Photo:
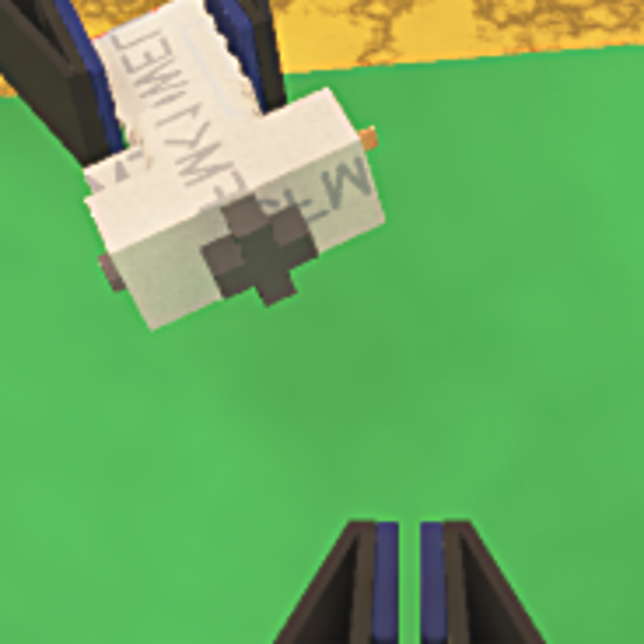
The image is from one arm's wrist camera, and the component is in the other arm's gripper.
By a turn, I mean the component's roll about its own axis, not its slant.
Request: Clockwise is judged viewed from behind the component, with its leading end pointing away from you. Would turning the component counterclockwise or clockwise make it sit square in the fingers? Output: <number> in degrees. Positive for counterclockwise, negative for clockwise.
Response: 10
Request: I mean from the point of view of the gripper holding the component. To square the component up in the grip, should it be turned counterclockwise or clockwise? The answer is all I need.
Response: counterclockwise
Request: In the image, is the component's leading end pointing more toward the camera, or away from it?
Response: toward
